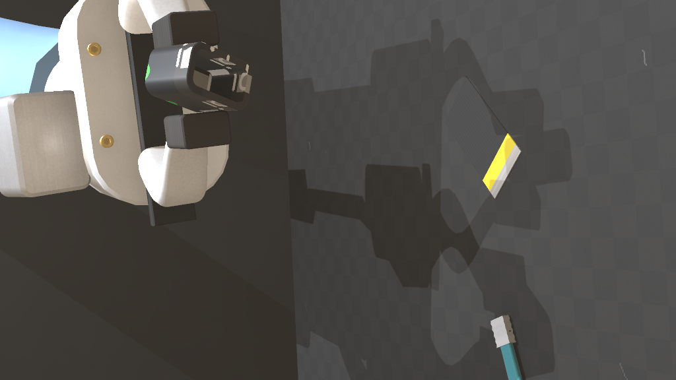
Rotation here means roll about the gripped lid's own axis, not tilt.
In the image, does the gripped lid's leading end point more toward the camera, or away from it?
Toward

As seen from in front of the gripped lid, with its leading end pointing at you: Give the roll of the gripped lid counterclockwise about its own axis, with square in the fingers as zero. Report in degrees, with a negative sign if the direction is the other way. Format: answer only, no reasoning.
-21
